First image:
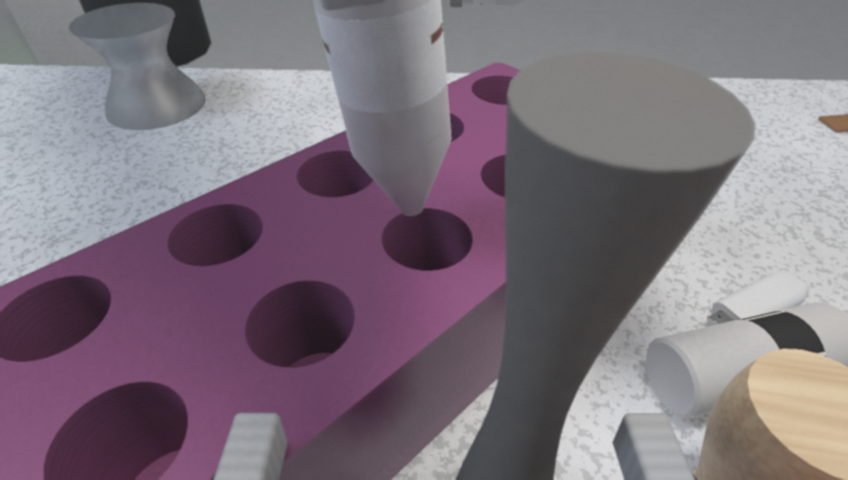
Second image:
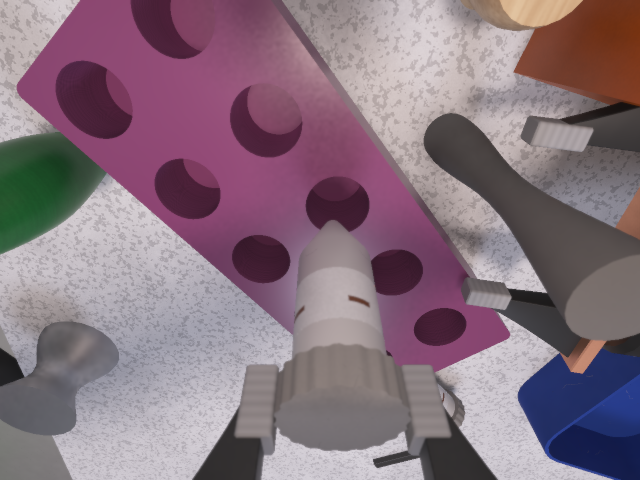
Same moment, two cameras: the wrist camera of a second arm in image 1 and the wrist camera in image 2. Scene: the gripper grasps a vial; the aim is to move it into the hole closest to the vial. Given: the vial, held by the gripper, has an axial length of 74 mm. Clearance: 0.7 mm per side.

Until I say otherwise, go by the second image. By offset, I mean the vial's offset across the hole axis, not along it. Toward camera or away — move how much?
3.9 mm toward the camera.
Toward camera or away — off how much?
3.9 mm away from the camera.
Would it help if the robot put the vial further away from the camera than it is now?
No
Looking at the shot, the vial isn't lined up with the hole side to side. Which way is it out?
Left
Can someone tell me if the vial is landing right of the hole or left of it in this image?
It's landing left of it.
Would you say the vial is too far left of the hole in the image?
Yes
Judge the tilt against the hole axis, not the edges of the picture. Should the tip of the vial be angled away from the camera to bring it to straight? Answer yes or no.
yes
